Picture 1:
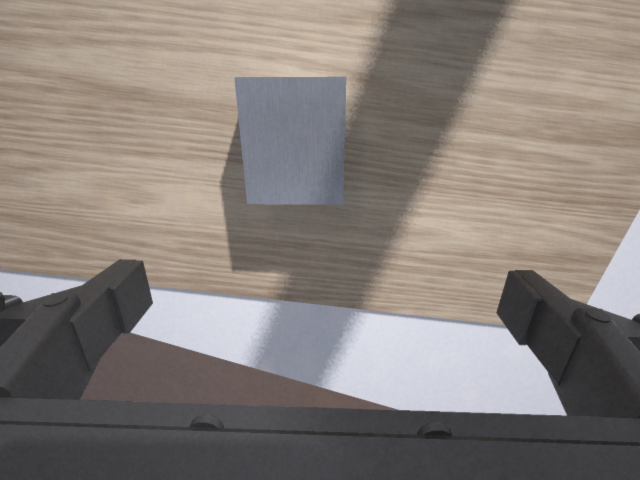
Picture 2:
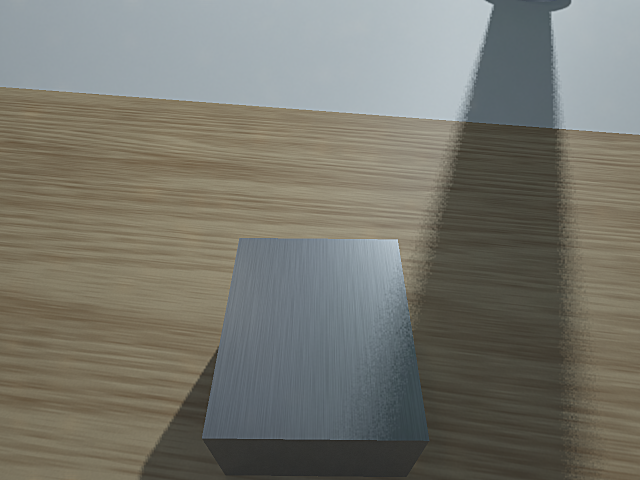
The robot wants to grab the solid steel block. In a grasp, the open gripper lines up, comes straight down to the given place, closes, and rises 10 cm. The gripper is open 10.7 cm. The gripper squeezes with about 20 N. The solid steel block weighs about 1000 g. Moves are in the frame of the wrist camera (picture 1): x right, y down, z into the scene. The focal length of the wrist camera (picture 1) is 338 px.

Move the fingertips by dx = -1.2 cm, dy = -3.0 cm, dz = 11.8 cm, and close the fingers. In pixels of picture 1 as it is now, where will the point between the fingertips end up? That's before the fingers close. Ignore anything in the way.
(302, 215)

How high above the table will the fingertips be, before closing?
1.5 cm

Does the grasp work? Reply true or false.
false
